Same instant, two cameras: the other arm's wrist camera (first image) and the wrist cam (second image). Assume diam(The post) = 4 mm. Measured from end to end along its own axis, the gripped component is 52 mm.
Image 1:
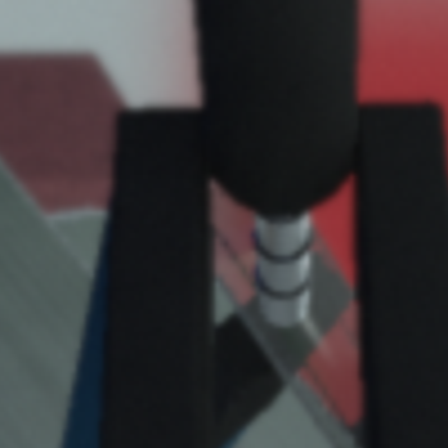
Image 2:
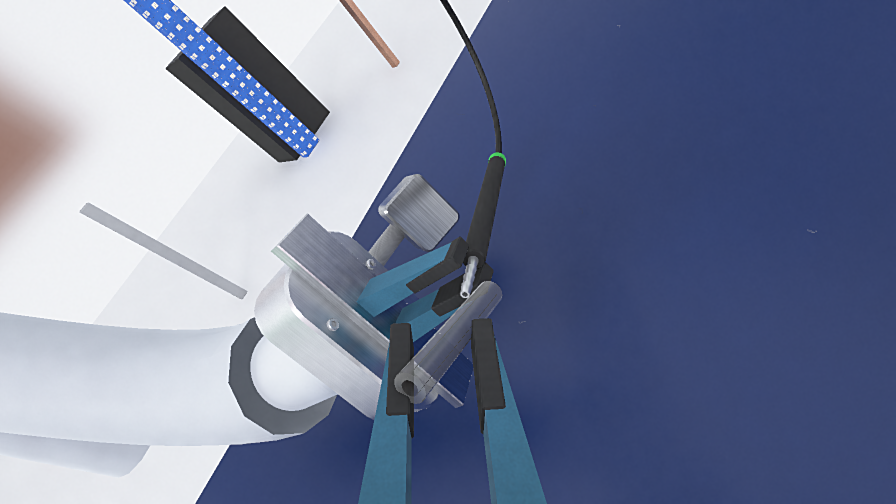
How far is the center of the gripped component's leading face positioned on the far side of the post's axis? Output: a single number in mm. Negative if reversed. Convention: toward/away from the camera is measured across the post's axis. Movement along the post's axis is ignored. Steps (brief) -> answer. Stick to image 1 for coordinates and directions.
Image 1: leading end at (234, 204), post at (284, 305)
Image 2: leading end at (490, 292), post at (464, 294)
Let g be the gap along the axis, d the offset away from image 1's camera, and s the offset to the right in image 1
s ≈ -3.2 mm
In image 1 it looks -7.1 mm out along the axis: 0.44 g - 0.9 d - 0.02 s = -7.1
In image 2 it looks -2.7 mm out along the axis: 0.65 g - 0.59 d - 0.48 s = -2.7
Solving: g = 1.3 mm, d = 8.6 mm
Final answer: 8.6
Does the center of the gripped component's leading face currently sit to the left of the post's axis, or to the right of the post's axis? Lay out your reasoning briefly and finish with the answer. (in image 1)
Leading end at (234, 204), post at (284, 305)
Gap along the axis ≈ 1.4 mm
Pushed straight on, it lands at (233, 195)
Its miss has a component of 45.7 px left
Scale that way ≈ 14.17 px/mm
Offset = 45.7 / 14.17 = 3.2 mm
Final answer: Left
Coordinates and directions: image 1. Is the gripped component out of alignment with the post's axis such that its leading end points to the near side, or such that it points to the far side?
Far side
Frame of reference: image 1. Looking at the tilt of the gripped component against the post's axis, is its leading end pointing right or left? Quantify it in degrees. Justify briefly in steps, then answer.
Leading end at (234, 204)
30 mm back along its center line: (357, 395)
If it were straight, that would be at (245, 379)
The difference has a component of 110.7 px right
At about 11.98 px/mm, that's 110.7 / 11.98 = 9.2 mm
Its tail end leans asin(9.2 / 30) = 18° that way, so its leading end points left
Final answer: Left, 18°
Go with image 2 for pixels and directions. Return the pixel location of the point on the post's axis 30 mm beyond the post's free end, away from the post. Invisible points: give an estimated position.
(448, 361)
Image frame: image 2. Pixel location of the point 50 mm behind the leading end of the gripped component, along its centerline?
(414, 383)
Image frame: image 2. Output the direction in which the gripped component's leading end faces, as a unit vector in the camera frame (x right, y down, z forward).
[0.45, -0.35, 0.82]
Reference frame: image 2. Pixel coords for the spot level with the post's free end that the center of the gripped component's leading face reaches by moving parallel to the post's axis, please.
(490, 289)
